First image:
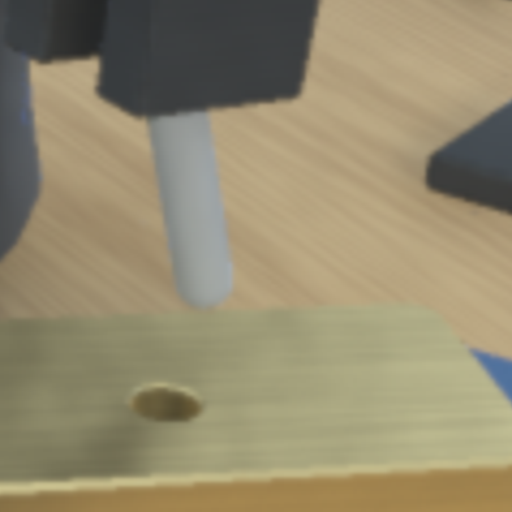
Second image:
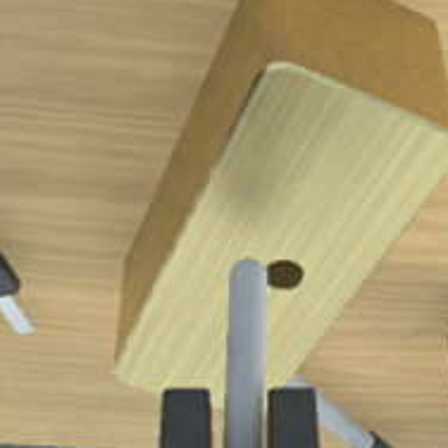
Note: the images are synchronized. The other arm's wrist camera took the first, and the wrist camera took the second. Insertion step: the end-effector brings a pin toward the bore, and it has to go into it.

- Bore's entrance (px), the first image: [165, 402]
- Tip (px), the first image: [207, 303]
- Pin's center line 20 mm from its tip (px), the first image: [181, 139]
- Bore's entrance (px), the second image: [283, 276]
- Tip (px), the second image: [248, 260]
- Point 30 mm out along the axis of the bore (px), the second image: [287, 415]
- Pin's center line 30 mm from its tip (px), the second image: [243, 436]
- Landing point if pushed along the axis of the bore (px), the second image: [248, 233]
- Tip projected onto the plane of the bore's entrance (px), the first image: [201, 355]
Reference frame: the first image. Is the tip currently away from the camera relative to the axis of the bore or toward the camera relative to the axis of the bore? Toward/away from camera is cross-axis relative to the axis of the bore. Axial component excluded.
Away
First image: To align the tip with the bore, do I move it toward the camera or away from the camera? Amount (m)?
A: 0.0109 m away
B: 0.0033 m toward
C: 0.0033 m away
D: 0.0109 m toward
D
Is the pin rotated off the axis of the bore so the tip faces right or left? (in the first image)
Right
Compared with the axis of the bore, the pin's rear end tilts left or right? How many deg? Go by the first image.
Left, 13°
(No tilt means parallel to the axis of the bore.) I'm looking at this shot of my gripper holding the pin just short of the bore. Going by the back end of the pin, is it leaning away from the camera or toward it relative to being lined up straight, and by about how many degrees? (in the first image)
Toward the camera, 9°
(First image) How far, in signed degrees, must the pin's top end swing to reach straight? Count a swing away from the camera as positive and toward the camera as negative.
+9°
